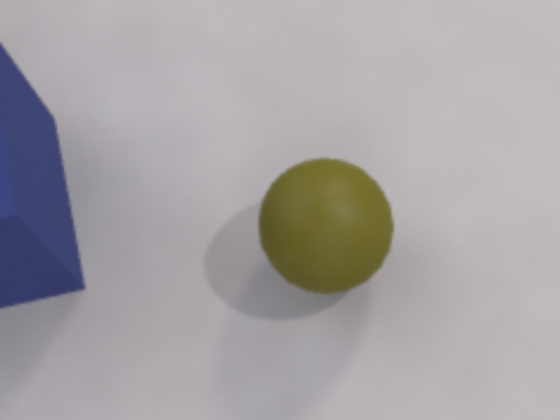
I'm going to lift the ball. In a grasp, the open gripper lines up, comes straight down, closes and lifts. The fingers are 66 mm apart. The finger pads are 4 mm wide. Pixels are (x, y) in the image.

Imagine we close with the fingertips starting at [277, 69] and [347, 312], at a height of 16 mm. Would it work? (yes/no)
yes
